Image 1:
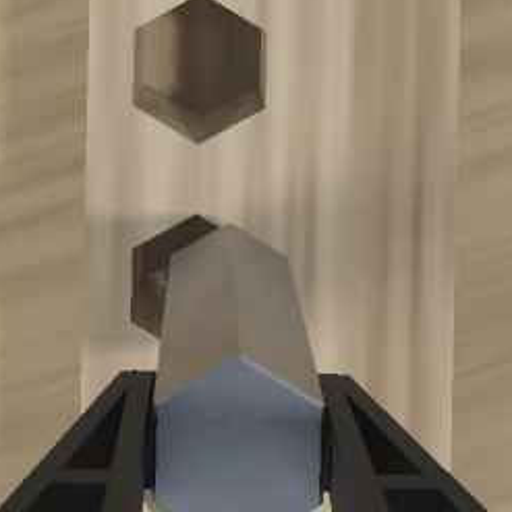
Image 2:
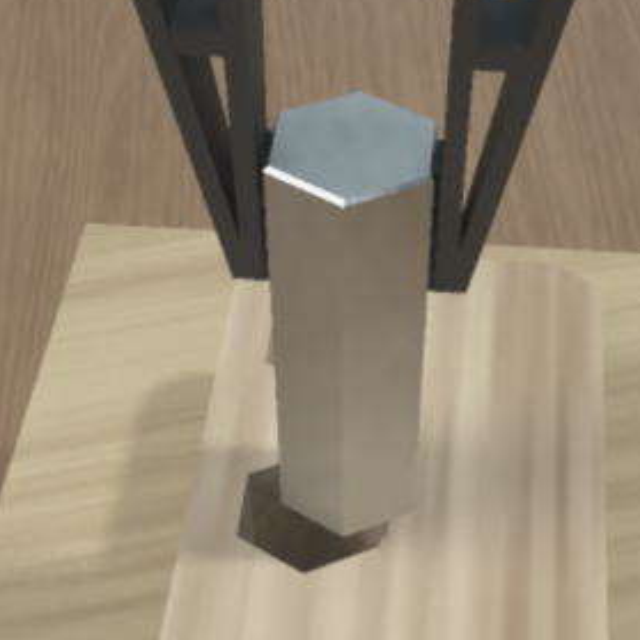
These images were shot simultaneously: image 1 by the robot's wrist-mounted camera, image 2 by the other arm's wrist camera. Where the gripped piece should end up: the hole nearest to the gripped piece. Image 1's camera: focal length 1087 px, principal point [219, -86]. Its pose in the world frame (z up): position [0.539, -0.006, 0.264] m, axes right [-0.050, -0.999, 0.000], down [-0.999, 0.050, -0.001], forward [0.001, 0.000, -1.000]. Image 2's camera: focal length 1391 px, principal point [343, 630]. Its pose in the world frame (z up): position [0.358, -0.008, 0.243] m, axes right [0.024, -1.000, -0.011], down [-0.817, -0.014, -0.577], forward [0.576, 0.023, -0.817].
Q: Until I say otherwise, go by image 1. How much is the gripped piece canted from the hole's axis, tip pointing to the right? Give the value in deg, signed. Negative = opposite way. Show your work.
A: Tip at [228, 289]
50 mm back along its center line: [237, 444]
If it were straight, that would be at [232, 455]
The difference has a component of 4.8 px to the right
At about 9.66 px/mm, that's 4.8 / 9.66 = 0.5 mm
Its rear end leans asin(0.5 / 50) = 1° that way, so its tip points to the left
Answer: -1

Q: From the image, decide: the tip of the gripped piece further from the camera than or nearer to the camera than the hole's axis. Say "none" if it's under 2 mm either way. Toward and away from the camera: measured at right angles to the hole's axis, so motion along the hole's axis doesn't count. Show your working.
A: Image 1: tip at [228, 289], hole at [195, 286]
Image 2: tip at [350, 482], hole at [312, 509]
Let g be the gap along the axis, d the offset away from image 1's camera, and s the offset to the right in image 1
s ≈ 5.1 mm
In image 1 it looks 0.0 mm out along the axis: 0.32 g + 0.94 d - 0.04 s = 0.0
In image 2 it looks 3.4 mm out along the axis: 0.65 g - 0.76 d - 0.11 s = 3.4
Solving: g = 4.5 mm, d = -1.3 mm
Answer: none

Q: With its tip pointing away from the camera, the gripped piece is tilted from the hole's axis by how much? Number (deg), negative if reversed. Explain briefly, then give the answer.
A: If it were straight, the gripped piece would be seen about 19° from end-on
It's seen about 18° from end-on
Its rear end leans 19 - 18 = 1° nearer to the camera, so its tip points further from the camera
Answer: +1

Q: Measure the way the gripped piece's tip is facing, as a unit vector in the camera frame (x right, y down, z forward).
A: [-0.01, 0.02, 1.00]

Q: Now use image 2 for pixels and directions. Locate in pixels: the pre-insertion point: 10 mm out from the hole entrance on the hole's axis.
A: [310, 460]

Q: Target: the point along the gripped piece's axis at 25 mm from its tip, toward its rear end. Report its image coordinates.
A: [351, 341]

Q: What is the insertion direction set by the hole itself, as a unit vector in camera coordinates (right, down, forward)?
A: [0.01, 0.58, 0.82]

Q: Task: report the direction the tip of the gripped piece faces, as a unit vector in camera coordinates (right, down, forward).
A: [0.00, 0.59, 0.80]

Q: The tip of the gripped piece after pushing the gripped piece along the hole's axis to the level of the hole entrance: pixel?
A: [350, 504]

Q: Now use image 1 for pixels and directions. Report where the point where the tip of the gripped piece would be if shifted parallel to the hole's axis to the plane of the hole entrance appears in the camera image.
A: [228, 278]

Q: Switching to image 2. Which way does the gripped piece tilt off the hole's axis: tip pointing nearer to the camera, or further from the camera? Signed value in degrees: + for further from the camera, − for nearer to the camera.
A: -1
